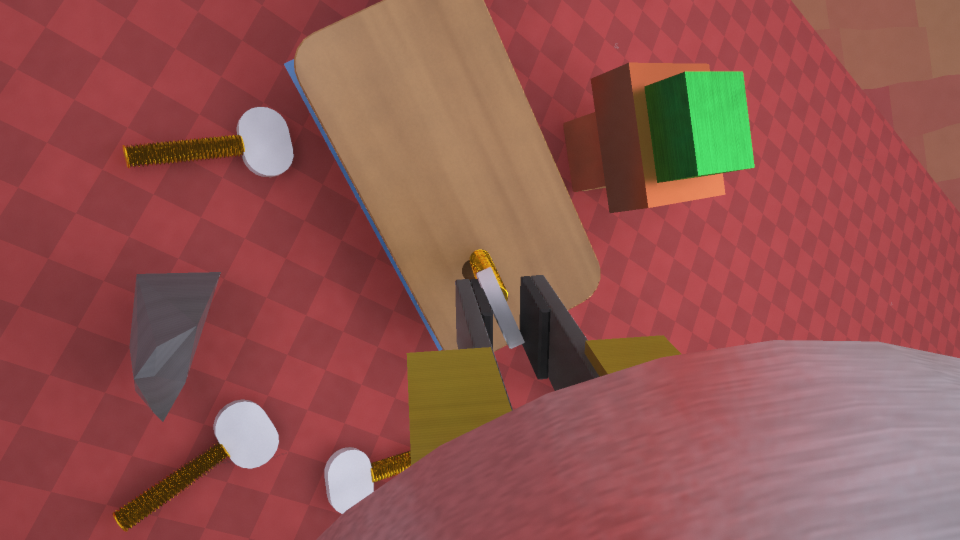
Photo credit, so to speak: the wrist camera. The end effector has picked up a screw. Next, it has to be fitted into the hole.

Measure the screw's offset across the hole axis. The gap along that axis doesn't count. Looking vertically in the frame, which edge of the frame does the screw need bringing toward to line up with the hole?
The bottom edge
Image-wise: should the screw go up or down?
Down
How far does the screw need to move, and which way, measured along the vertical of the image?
3.5 mm toward the bottom
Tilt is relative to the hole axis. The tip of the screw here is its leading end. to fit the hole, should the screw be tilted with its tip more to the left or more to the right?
left
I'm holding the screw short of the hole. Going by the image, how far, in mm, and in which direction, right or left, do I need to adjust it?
1.3 mm, left
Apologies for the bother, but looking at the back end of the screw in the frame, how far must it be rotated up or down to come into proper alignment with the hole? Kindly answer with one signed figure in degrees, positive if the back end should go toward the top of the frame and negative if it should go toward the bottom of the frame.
+9.8°
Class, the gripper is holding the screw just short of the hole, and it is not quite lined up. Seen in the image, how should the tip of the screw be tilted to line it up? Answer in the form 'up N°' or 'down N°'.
down 9.8°
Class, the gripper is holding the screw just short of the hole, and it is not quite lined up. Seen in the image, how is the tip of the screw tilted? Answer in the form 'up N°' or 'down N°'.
up 9.8°
